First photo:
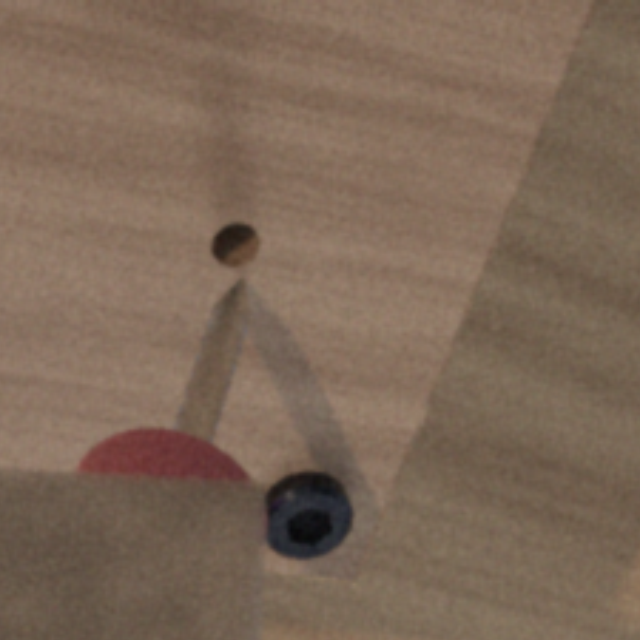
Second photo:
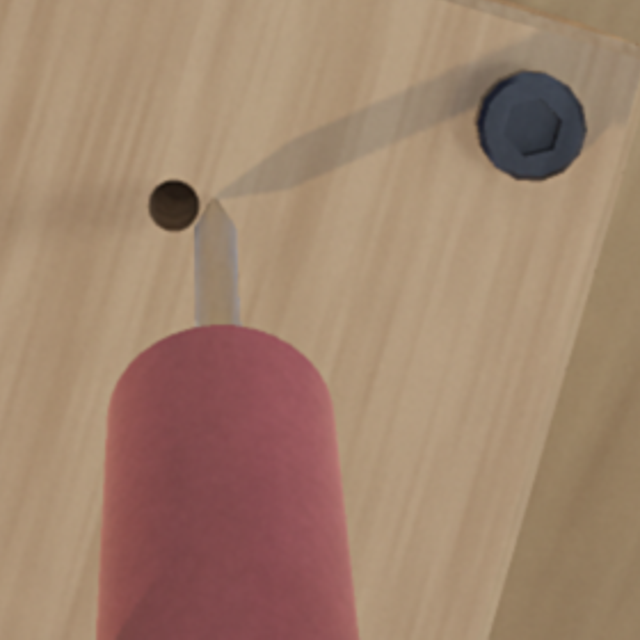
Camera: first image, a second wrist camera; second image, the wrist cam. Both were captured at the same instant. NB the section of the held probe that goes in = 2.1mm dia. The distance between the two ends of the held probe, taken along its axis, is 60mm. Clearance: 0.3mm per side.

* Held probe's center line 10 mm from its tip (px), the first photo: (206, 392)
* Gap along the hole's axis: 0 mm
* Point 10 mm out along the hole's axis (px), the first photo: (272, 355)
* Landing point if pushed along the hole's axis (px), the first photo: (241, 278)
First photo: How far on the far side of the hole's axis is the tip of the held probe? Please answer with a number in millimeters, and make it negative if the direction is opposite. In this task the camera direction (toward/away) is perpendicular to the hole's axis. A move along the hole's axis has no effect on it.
2
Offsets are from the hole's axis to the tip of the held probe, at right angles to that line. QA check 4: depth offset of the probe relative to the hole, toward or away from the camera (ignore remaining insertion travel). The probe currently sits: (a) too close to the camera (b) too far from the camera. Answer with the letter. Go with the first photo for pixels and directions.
b
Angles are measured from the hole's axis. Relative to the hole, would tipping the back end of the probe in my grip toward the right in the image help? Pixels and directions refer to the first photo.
Yes
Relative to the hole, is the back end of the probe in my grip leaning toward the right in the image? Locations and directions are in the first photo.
No
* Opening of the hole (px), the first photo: (235, 245)
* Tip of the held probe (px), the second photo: (214, 199)
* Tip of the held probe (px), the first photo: (242, 280)
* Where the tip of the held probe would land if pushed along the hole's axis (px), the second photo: (214, 199)
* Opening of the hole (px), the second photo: (174, 205)
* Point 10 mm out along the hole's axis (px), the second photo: (167, 234)
